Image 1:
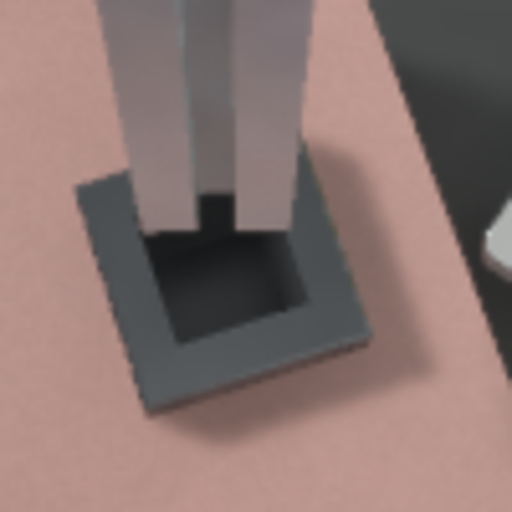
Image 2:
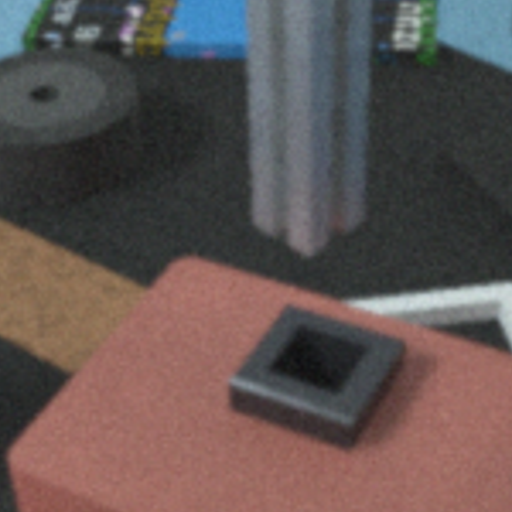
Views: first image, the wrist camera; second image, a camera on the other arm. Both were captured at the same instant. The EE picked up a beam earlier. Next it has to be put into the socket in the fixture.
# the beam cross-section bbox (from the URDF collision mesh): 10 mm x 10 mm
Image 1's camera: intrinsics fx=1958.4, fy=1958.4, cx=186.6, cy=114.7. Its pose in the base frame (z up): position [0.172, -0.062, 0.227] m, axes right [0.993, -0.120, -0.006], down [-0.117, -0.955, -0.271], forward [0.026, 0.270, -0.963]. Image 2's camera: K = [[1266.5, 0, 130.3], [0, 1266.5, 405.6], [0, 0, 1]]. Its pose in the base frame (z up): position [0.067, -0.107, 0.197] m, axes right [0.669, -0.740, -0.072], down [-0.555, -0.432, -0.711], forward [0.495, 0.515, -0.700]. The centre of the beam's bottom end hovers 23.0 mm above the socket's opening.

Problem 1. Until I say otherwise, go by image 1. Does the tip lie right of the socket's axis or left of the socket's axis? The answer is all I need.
left
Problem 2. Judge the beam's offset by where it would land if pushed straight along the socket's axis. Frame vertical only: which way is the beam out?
Toward the top
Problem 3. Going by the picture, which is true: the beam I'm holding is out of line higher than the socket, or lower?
higher
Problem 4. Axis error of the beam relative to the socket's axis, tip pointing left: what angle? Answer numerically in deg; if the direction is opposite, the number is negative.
-1.1
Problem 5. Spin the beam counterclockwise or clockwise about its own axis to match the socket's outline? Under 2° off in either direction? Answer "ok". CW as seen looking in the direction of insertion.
counterclockwise
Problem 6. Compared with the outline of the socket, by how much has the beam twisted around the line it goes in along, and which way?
Clockwise, 18.1°.
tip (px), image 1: (215, 160)
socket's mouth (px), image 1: (221, 259)
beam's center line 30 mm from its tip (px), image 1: (209, 12)
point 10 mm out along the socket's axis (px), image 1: (223, 232)
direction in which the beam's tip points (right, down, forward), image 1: [0.02, 0.29, 0.96]
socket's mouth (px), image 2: (318, 358)
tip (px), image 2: (308, 223)
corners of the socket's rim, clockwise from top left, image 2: (299, 324), (370, 346), (338, 395), (265, 370)
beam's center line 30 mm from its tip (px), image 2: (308, 9)
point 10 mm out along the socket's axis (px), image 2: (320, 304)
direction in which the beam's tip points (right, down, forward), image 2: [0.10, 0.71, 0.70]
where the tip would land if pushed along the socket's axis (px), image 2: (303, 353)
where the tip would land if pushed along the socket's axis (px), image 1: (213, 232)
